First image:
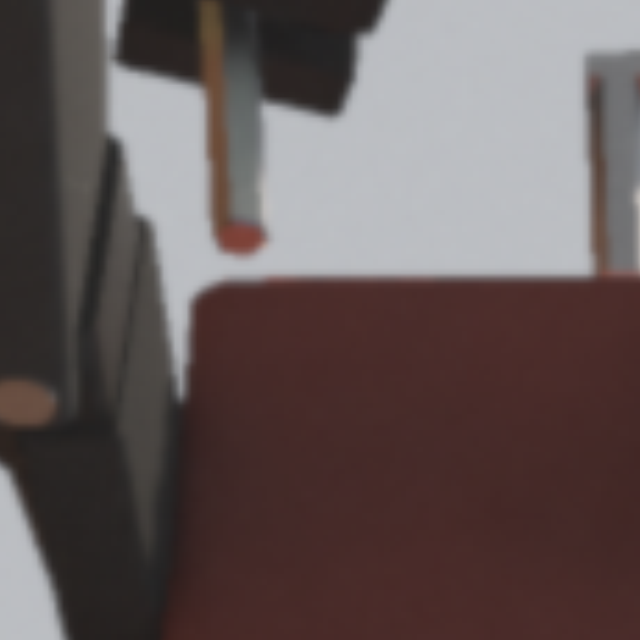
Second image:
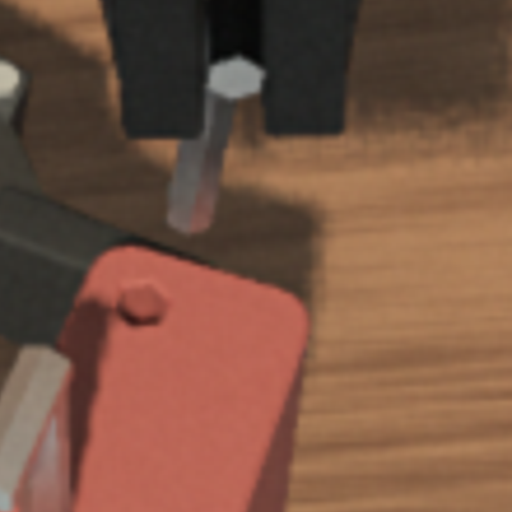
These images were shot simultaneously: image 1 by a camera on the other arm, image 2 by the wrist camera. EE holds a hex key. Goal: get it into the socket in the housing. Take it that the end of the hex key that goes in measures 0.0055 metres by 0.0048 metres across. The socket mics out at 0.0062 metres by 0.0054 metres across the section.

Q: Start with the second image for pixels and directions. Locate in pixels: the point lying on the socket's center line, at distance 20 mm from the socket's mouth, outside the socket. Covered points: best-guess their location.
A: [142, 196]
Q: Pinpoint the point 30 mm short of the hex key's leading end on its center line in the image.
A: [227, 21]
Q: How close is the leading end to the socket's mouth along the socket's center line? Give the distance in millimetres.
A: 12.1 mm
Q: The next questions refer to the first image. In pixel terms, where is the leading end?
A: [241, 240]
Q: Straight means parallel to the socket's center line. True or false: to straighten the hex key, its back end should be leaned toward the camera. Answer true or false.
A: true
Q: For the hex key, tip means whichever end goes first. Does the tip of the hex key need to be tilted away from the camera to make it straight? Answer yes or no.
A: yes
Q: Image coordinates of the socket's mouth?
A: [282, 323]
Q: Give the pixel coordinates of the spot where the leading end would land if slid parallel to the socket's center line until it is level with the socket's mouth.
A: [233, 349]
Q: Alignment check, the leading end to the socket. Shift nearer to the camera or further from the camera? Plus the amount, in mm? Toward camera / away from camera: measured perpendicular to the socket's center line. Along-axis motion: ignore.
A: nearer, 4.2 mm
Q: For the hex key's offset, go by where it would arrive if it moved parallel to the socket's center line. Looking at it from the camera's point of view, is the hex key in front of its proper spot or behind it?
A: behind
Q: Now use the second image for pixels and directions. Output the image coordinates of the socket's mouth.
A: [141, 302]
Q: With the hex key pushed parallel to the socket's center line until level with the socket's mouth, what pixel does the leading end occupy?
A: [185, 280]
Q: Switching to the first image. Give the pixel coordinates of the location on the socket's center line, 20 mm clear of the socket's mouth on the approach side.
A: [292, 146]
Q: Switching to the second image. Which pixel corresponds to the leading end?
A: [187, 217]
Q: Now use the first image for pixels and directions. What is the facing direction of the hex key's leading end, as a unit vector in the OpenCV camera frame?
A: [0.10, 0.82, -0.57]
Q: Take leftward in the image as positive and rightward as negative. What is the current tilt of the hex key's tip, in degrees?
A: -5°
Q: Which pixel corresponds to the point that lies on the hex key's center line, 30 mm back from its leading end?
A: [228, 15]
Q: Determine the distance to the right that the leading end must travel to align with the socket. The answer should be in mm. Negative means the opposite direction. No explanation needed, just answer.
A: 4.1
